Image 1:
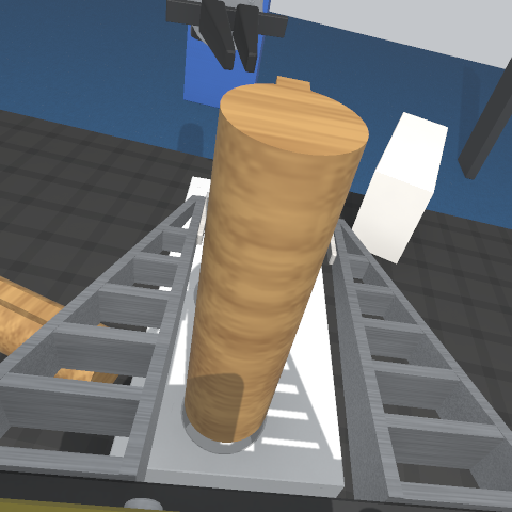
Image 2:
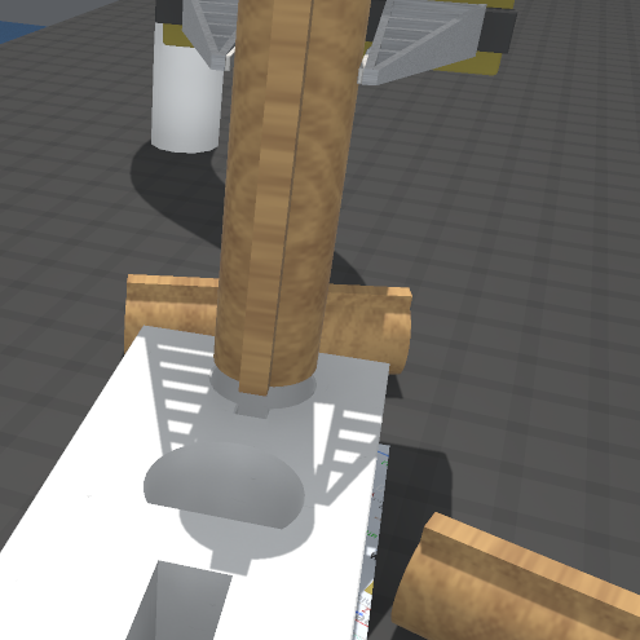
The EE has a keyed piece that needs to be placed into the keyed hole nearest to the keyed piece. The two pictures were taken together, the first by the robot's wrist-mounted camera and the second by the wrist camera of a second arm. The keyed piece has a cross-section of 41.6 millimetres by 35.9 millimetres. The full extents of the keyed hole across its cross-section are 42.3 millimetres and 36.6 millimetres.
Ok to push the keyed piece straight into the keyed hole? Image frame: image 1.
Yes. It's lined up and straight, so push it straight in.
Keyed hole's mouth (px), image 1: [225, 409]
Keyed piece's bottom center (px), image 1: [227, 399]
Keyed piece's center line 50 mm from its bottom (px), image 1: [244, 328]
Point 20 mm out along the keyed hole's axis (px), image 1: [230, 385]
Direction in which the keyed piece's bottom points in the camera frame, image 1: [-0.20, 0.76, 0.62]
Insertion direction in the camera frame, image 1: [-0.19, 0.76, 0.62]
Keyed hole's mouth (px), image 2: [262, 379]
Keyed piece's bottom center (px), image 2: [265, 359]
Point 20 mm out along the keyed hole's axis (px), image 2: [268, 329]
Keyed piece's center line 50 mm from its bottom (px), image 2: [280, 220]
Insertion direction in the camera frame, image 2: [-0.03, 0.80, 0.59]
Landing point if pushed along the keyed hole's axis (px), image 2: [262, 380]
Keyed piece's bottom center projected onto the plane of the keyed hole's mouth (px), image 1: [224, 408]
